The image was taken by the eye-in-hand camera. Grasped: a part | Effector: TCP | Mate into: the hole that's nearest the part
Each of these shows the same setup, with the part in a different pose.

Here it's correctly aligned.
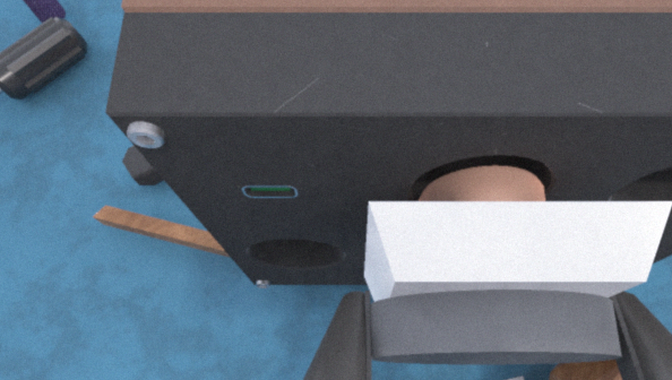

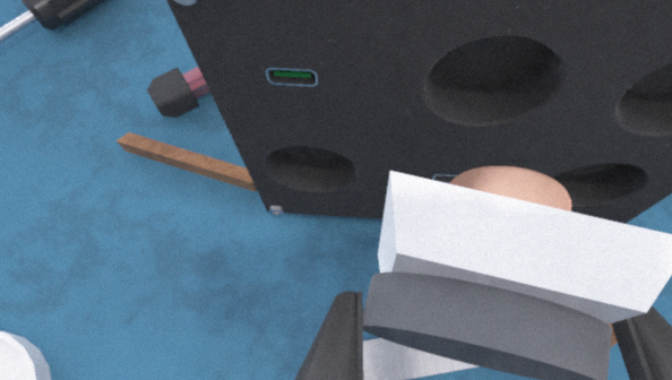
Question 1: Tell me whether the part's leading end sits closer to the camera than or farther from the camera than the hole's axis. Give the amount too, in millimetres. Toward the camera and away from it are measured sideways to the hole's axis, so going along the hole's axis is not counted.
4.0 mm farther
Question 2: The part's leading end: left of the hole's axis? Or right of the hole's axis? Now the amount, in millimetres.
3.1 mm right
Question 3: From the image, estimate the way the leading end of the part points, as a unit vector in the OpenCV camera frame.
[0.25, -0.93, 0.28]
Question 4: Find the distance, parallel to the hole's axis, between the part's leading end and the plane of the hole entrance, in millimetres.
30.3 mm
